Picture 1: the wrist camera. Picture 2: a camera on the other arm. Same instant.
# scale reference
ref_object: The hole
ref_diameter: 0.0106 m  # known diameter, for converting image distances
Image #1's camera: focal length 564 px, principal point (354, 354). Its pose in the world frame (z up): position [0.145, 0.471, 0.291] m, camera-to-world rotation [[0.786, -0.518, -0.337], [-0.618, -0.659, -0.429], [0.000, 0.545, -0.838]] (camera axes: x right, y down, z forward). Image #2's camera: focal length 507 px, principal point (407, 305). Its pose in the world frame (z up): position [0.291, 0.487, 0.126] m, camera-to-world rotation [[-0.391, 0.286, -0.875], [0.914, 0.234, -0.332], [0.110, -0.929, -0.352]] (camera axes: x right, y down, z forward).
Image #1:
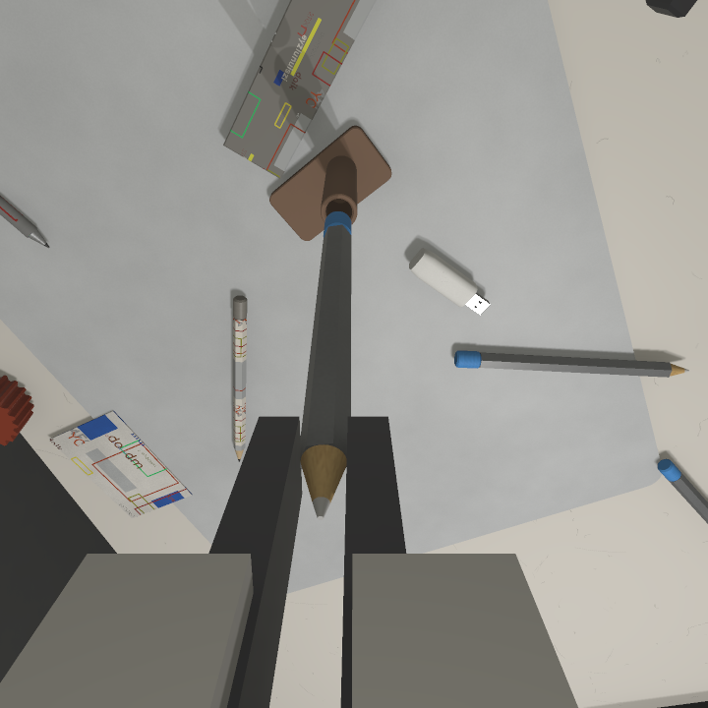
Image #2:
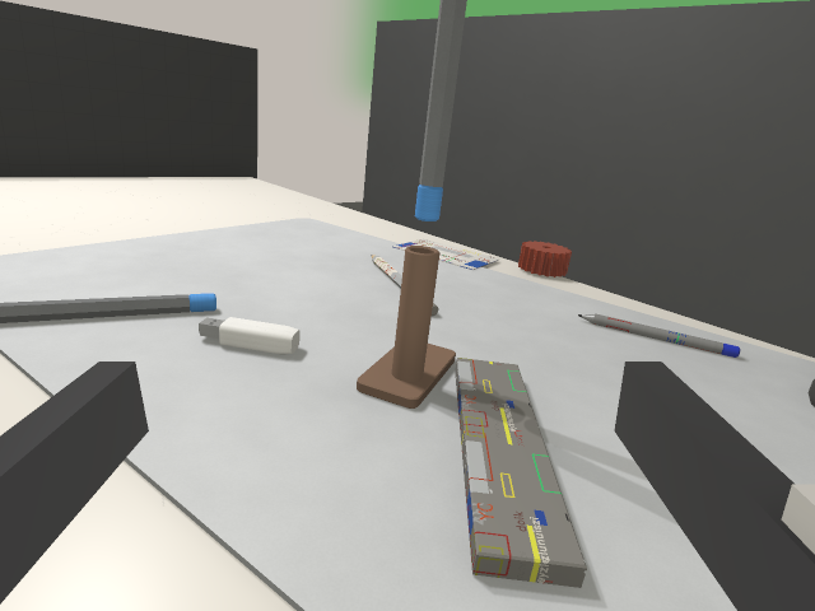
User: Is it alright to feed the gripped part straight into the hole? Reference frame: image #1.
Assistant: Yes. It's lined up and straight, so guide it straight in.
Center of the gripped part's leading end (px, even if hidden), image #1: (338, 223)
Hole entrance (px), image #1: (338, 212)
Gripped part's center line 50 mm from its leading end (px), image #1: (334, 281)
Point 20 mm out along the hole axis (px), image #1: (337, 230)
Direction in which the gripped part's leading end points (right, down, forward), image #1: [0.00, -0.55, 0.84]
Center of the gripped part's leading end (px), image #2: (426, 219)
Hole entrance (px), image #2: (422, 249)
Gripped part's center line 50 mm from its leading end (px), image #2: (442, 88)
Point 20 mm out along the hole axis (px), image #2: (428, 202)
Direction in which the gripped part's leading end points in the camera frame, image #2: [-0.11, 0.93, 0.35]
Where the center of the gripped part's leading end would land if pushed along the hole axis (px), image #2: (422, 250)
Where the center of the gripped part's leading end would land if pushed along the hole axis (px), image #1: (339, 211)
